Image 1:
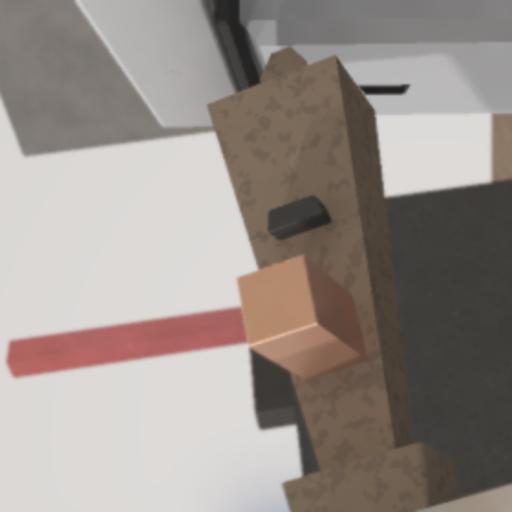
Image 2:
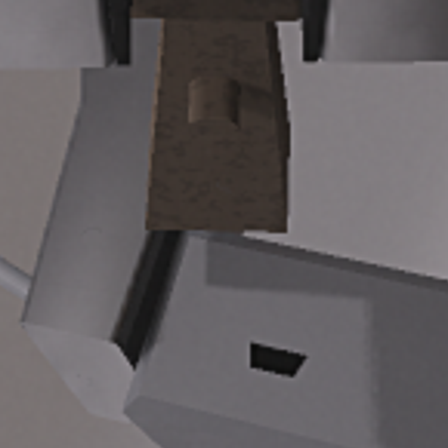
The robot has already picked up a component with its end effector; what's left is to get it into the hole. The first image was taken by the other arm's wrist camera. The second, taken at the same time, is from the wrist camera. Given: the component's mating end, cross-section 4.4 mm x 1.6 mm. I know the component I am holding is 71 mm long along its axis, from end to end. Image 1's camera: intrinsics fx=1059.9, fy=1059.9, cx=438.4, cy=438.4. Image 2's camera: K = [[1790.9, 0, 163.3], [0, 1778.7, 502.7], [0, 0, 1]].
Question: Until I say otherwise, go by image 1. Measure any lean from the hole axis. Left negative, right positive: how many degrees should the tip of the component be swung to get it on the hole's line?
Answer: 10.7°

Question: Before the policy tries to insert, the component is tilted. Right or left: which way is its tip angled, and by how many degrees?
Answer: Left, 10.7 degrees

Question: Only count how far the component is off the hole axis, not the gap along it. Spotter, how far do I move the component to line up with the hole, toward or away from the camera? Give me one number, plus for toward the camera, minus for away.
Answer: -10.6 mm

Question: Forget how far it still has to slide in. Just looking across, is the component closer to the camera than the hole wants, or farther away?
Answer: closer

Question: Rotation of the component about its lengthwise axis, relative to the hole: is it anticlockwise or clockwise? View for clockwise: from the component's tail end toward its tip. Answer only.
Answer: anticlockwise

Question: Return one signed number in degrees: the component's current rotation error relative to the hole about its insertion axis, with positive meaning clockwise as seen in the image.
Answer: -16.1

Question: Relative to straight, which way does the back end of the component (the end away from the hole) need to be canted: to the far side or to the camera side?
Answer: Far side

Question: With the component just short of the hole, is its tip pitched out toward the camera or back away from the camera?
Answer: Back away from the camera
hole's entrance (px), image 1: [384, 89]
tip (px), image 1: [282, 51]
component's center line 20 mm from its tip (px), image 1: [326, 263]
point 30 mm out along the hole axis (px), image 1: [388, 397]
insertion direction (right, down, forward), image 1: [-0.02, -0.99, 0.13]
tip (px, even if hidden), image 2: [218, 207]
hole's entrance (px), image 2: [275, 360]
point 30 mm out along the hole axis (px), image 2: [185, 233]
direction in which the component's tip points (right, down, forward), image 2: [0.03, 0.27, 0.96]
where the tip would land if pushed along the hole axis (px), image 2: [223, 215]
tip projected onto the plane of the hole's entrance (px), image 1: [282, 31]

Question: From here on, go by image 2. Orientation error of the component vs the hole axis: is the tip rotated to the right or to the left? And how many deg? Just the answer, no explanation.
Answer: 13.1° left

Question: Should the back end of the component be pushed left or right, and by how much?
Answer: Left, 13.1°
